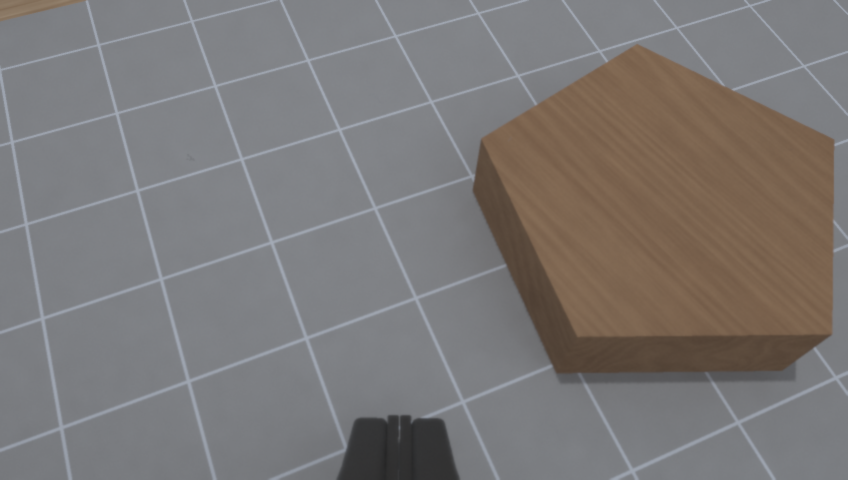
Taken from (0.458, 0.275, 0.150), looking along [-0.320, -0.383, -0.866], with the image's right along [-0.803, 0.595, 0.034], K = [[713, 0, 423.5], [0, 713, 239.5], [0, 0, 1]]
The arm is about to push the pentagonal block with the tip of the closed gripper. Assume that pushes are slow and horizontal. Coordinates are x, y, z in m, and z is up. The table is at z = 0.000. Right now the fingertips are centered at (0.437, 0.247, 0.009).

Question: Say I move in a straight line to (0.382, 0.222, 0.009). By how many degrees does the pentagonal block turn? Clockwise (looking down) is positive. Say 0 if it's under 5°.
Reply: 16

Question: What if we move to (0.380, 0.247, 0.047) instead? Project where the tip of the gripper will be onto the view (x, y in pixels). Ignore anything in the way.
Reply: (667, 194)
